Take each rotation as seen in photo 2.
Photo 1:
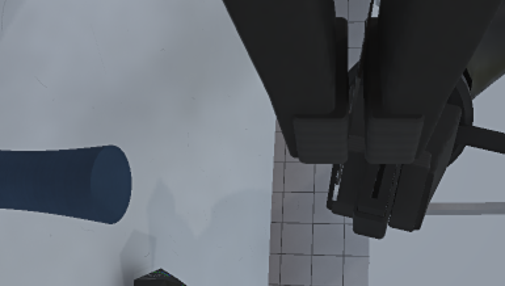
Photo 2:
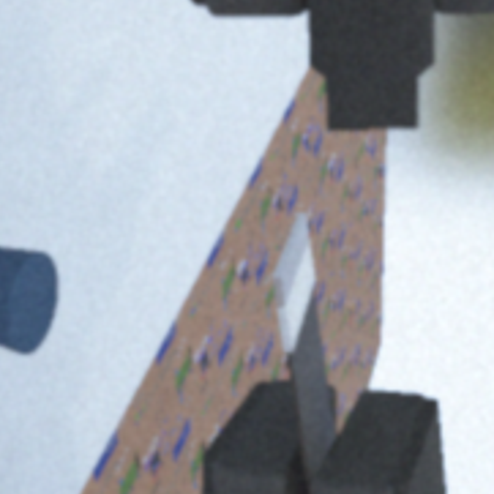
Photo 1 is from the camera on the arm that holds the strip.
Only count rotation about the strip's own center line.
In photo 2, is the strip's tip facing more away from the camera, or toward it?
Toward

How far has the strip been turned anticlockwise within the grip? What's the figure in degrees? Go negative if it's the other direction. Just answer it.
9

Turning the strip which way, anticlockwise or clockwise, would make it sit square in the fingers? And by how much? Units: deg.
Clockwise, 9°
